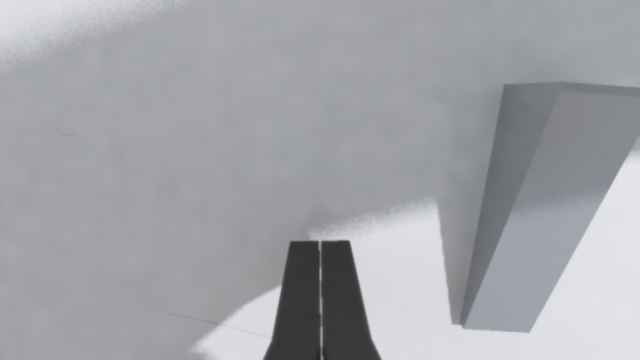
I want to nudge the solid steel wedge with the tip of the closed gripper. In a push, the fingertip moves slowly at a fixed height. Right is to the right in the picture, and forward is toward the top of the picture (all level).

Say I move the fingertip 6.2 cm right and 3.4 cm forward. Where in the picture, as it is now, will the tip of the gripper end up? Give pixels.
(555, 140)

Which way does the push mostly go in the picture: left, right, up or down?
right

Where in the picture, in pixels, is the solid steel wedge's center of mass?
(538, 191)

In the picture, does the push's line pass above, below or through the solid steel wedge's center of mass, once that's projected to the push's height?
Above it

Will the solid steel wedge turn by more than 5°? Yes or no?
Yes

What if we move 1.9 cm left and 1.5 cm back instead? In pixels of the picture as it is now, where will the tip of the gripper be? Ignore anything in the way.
(253, 306)
